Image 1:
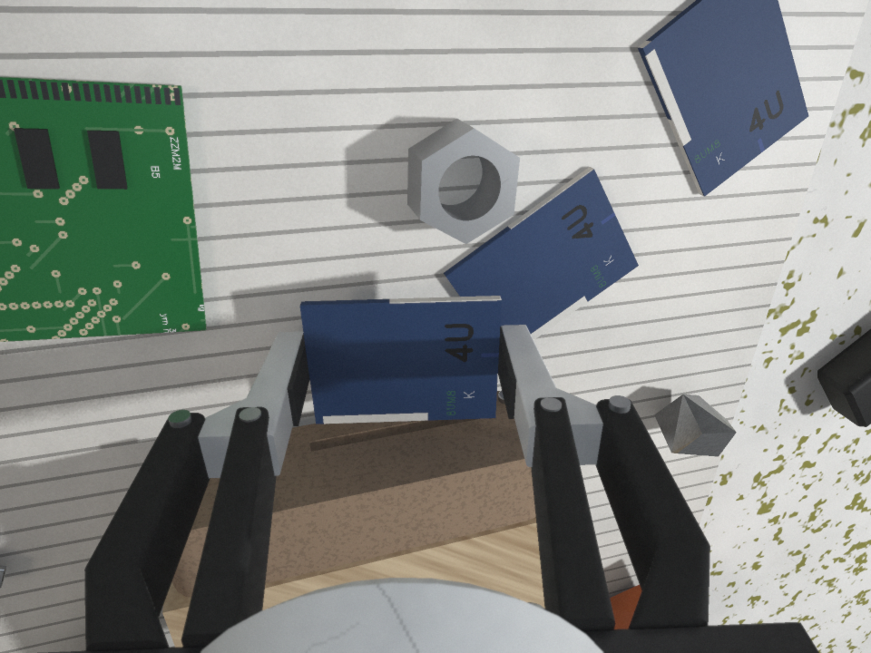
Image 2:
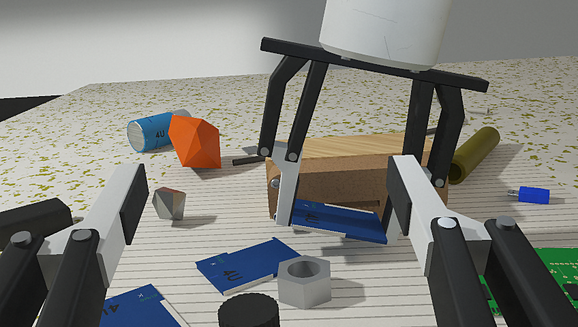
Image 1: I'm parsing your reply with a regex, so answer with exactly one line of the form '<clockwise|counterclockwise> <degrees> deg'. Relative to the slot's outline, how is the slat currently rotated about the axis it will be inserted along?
clockwise 14.0 deg

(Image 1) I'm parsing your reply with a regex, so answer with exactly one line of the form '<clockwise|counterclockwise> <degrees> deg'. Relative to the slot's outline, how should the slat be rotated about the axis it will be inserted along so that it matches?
counterclockwise 14.0 deg

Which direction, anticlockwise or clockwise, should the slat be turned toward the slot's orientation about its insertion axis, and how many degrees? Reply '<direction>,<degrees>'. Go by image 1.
anticlockwise,14.0

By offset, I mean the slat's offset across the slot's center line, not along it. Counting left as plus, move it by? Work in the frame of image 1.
1.4 mm

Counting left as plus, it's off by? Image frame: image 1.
-1.4 mm

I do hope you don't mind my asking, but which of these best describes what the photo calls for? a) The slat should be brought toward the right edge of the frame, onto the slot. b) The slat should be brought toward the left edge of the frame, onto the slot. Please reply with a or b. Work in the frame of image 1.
b

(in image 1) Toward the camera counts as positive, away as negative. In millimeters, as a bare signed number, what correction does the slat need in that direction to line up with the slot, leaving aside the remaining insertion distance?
-1.0
